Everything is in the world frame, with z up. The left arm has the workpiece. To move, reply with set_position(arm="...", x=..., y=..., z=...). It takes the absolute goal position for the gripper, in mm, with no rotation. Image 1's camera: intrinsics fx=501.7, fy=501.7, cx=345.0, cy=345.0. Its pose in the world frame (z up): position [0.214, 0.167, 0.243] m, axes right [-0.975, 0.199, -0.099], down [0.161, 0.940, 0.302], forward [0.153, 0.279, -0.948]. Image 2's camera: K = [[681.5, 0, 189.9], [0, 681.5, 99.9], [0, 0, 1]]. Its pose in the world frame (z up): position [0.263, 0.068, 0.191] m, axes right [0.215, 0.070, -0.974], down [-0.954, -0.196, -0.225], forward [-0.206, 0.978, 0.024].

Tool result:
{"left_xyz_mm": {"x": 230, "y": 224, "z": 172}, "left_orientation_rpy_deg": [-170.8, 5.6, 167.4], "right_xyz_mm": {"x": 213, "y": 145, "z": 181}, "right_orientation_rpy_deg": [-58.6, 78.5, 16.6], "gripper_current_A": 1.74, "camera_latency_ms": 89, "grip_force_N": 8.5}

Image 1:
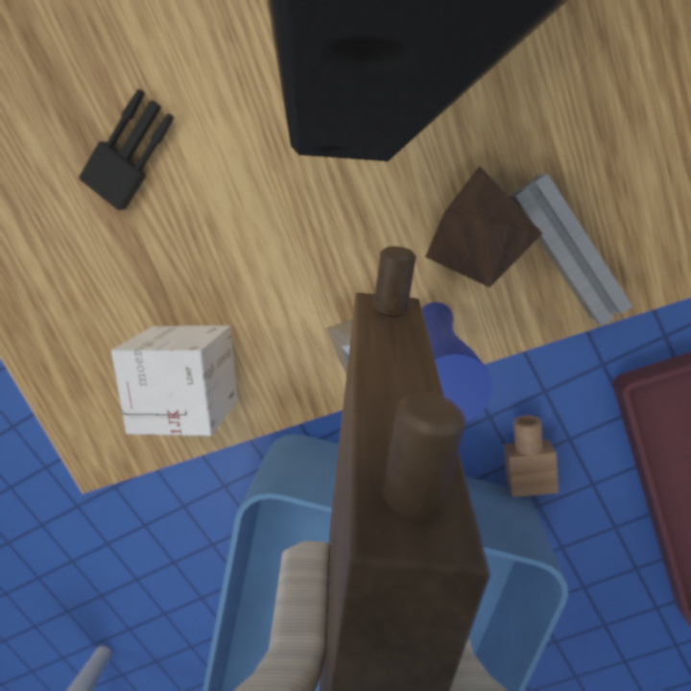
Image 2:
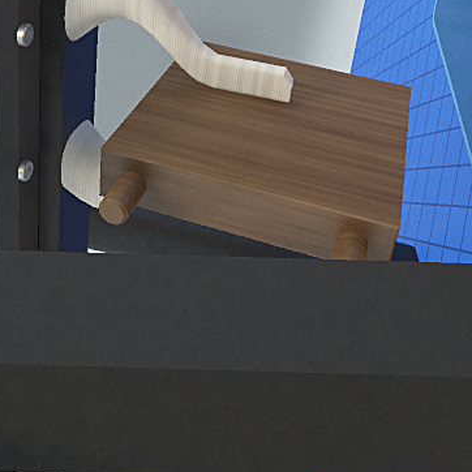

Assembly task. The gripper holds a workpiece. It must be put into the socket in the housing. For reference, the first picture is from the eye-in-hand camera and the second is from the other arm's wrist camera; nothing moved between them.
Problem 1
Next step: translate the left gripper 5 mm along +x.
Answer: set_position(arm="left", x=235, y=224, z=172)
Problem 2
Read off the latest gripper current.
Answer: 1.74 A
